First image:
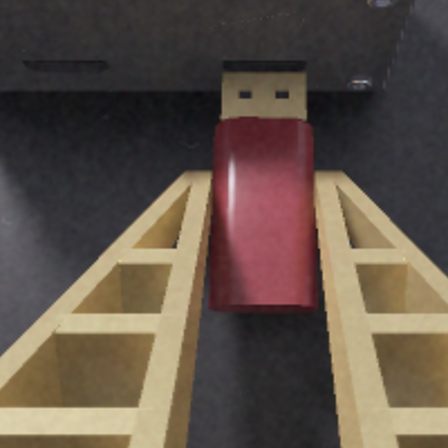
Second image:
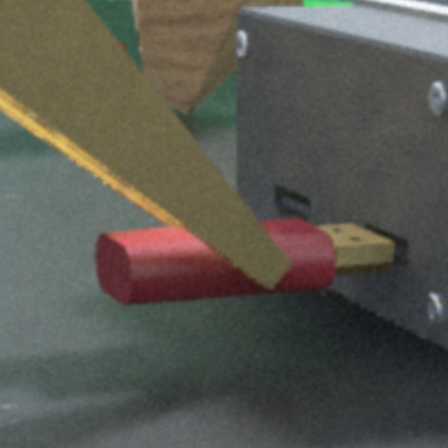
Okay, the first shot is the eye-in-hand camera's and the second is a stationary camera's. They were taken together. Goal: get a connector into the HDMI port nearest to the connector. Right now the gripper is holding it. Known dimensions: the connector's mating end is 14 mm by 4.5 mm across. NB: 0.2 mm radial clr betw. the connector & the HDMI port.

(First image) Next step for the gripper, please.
It's lined up and straight, so slide it straight in.
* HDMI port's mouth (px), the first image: [264, 67]
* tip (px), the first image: [263, 77]
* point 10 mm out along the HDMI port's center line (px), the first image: [264, 120]
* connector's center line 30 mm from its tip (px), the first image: [263, 254]
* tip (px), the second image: [373, 248]
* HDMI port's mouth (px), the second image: [386, 248]
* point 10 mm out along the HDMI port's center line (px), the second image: [320, 253]
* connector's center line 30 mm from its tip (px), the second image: [169, 264]
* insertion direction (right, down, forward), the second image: [0.91, -0.04, 0.41]
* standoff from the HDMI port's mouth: 1.9 mm
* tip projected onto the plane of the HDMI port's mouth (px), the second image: [386, 247]
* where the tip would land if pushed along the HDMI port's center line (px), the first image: [263, 67]
